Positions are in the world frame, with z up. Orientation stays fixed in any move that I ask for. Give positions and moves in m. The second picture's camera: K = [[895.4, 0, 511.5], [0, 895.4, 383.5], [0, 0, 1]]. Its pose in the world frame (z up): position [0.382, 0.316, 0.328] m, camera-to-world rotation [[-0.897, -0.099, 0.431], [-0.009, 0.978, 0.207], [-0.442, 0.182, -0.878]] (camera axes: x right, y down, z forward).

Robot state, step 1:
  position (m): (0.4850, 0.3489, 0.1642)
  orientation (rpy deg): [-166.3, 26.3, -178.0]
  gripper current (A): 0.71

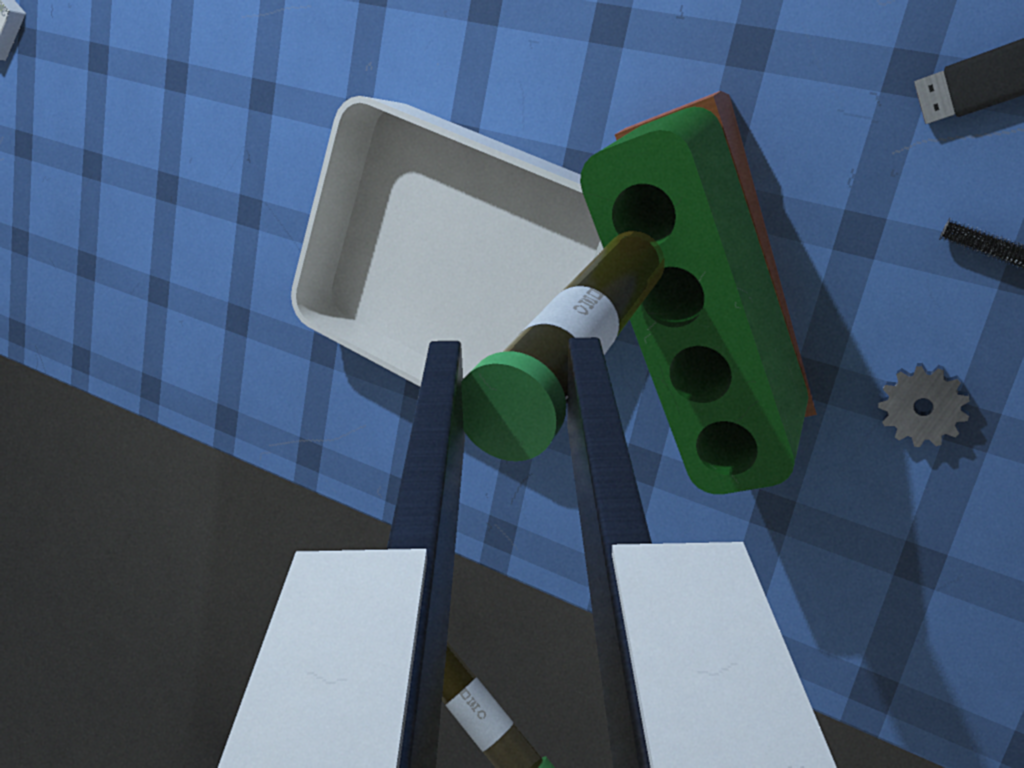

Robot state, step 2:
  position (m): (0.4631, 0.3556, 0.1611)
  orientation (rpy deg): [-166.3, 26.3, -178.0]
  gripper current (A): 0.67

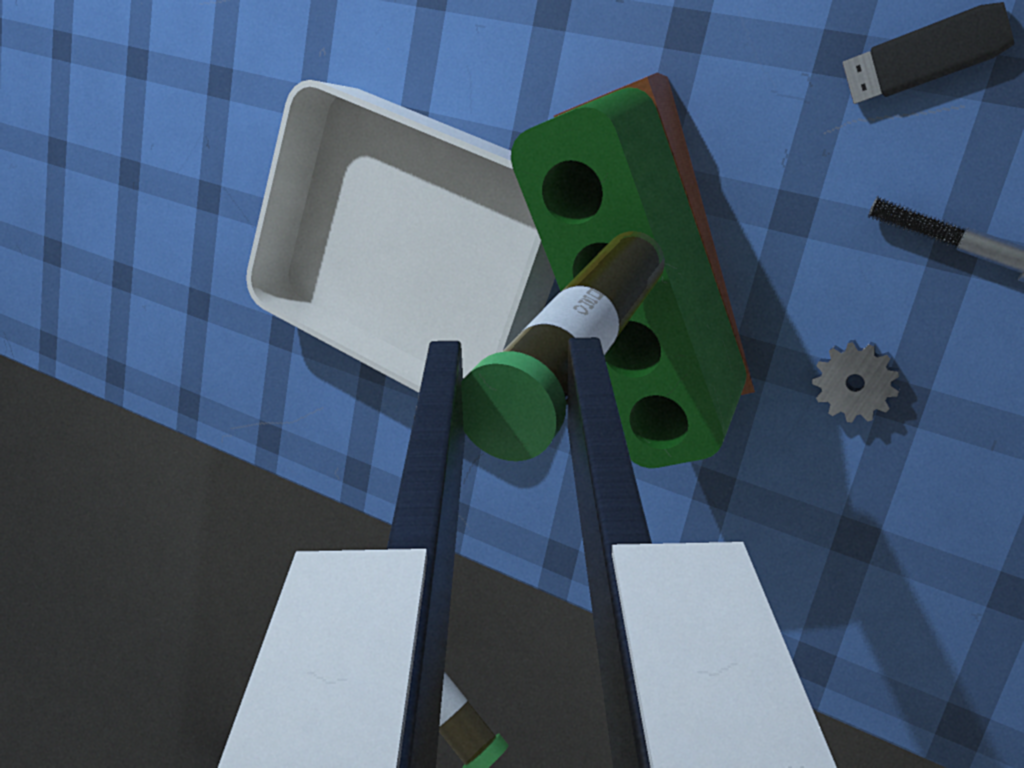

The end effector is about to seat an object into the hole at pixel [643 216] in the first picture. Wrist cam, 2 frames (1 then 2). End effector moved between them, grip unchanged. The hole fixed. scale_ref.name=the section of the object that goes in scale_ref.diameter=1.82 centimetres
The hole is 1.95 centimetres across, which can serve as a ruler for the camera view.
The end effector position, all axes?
(0.4631, 0.3556, 0.1611)

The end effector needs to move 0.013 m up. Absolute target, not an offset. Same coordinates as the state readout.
(0.4631, 0.3556, 0.1741)
